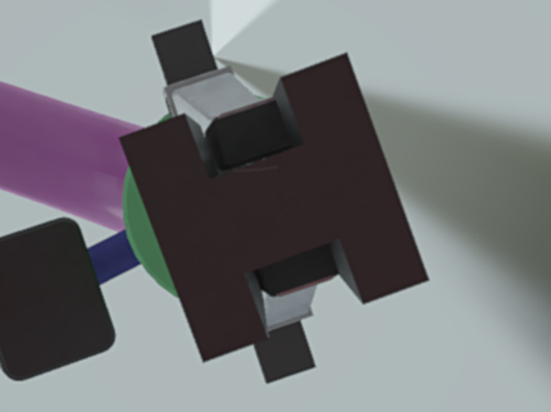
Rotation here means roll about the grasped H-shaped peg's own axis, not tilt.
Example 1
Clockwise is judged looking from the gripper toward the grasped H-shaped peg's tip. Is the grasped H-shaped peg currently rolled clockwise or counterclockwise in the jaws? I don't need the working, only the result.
Clockwise
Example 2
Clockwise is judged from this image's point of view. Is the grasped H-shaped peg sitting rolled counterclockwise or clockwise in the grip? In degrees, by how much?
Counterclockwise, 2°
